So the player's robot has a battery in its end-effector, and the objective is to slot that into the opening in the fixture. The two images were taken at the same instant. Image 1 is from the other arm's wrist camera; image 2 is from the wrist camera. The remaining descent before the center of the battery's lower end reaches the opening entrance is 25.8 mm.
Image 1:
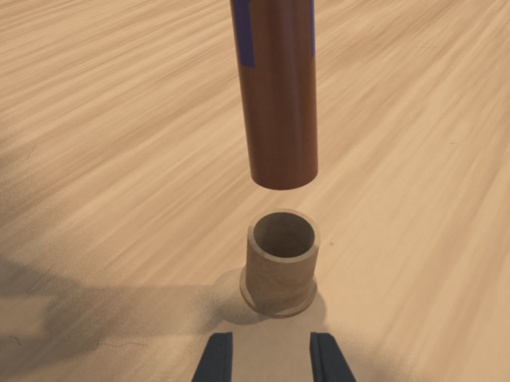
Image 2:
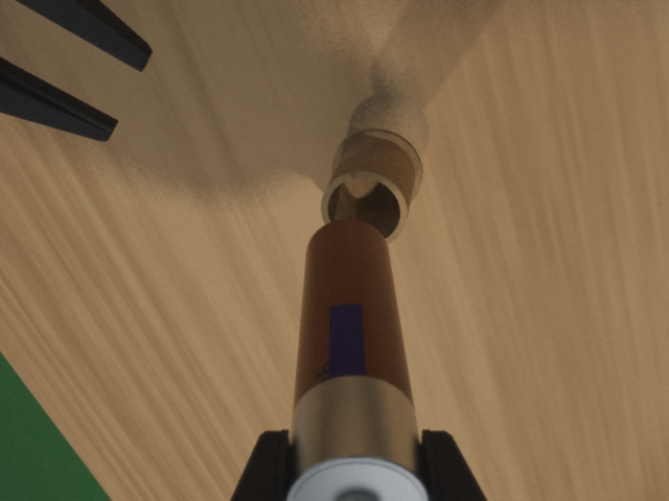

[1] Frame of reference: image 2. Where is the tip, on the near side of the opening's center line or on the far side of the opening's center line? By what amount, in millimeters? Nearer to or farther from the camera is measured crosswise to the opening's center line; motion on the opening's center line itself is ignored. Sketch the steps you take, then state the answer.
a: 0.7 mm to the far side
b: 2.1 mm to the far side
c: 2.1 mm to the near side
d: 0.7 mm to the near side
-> Image 2: tip at (347, 255), opening at (363, 211)
Image 1: tip at (284, 172), opening at (284, 233)
Let g be the gap along the axis, d the offset away from image 2's camera, and s the offset to the right in image 2
s ≈ -0.3 mm
In image 2 it looks 10.2 mm out along the axis: 0.47 g + 0.88 d = 10.2
In image 1 it looks 16.5 mm out along the axis: 0.68 g + 0.33 d + 0.66 s = 16.5
Solving: g = 25.6 mm, d = -2.1 mm
Answer: c
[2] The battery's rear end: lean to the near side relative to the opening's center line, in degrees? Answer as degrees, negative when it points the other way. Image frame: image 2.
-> 5
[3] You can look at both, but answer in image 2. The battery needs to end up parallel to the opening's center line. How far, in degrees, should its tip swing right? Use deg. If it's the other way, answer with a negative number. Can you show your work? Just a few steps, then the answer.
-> Tip at (347, 255)
50 mm back along its center line: (353, 421)
If it were straight, that would be at (289, 424)
The difference has a component of 60.0 px right
At about 6.72 px/mm, that's 60.0 / 6.72 = 8.9 mm
Its rear end leans asin(8.9 / 50) = 10° that way, so its tip points left
Answer: 10
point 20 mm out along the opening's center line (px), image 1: (289, 185)
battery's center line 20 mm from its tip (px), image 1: (279, 103)
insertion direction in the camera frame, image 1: [-0.04, 0.73, 0.68]
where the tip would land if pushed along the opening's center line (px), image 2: (365, 204)
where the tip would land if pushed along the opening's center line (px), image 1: (277, 236)
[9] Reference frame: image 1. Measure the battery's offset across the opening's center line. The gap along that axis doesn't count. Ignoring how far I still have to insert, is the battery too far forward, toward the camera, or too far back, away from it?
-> It's too far forward.
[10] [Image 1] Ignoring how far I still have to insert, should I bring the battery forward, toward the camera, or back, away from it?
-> I should bring it back.
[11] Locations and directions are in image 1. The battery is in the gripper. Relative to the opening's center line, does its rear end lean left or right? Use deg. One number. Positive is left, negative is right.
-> 9
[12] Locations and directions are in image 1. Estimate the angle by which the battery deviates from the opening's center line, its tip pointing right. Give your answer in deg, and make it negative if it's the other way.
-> 9
